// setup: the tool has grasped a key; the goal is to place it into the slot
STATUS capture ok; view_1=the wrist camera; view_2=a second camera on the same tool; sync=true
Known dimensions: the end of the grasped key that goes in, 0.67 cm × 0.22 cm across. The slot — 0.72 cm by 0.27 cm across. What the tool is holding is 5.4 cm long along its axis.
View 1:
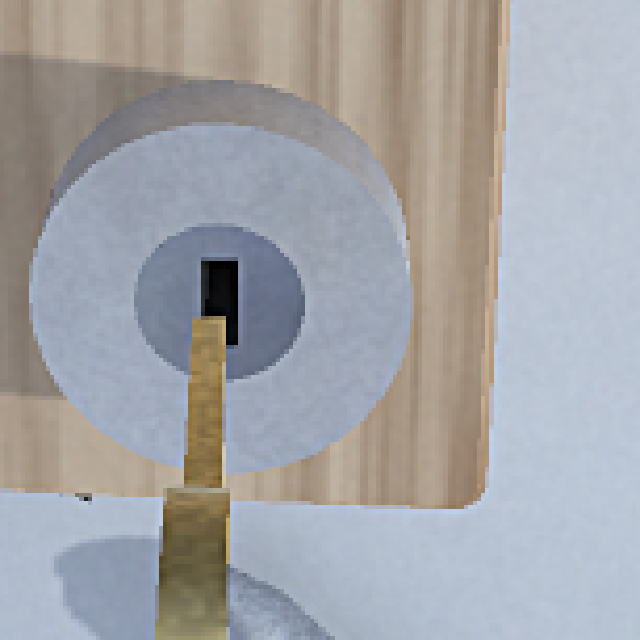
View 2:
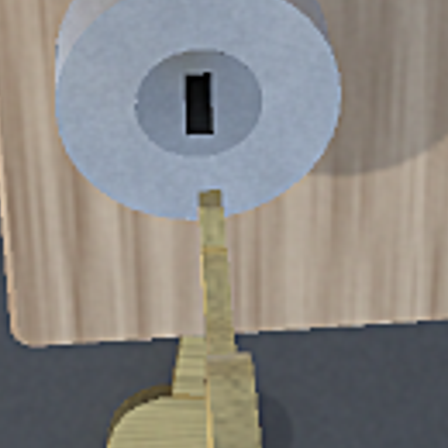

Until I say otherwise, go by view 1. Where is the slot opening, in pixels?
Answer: (219, 303)

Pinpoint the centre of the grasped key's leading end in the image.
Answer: (209, 340)

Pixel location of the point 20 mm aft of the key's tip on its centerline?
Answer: (203, 506)

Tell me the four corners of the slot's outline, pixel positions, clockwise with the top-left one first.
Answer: (201, 258), (238, 259), (237, 348), (200, 346)

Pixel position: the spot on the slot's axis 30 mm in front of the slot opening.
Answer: (197, 531)

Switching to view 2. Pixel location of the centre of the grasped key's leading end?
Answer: (209, 199)

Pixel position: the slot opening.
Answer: (198, 104)

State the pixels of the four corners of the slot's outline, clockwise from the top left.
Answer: (184, 73), (212, 72), (213, 133), (186, 135)

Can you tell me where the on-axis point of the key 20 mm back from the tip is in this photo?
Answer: (220, 338)

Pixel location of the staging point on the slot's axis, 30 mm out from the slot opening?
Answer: (223, 300)

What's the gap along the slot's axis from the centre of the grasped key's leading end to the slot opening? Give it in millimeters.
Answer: 12 mm

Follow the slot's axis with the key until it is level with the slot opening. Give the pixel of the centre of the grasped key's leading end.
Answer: (201, 129)

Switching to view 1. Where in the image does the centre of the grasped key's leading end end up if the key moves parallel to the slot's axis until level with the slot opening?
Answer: (217, 265)

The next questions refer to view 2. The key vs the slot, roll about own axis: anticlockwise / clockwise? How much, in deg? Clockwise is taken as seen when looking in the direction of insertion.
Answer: 0°

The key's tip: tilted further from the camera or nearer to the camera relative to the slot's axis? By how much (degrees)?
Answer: 1° further

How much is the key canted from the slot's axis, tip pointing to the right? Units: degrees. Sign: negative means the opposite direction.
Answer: 2

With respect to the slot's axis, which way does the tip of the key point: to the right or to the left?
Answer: right

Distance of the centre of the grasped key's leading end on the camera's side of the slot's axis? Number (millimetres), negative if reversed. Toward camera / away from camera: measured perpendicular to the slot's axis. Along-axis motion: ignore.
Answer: -3

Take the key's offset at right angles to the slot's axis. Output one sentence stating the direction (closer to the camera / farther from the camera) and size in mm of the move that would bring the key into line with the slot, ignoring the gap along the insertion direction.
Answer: Move it 3 mm closer to the camera.

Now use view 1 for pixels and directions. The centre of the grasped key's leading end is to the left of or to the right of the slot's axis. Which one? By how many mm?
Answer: 0 mm

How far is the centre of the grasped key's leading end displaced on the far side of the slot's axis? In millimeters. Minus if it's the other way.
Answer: -3

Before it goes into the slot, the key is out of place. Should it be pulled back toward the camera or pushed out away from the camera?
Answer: Pushed out
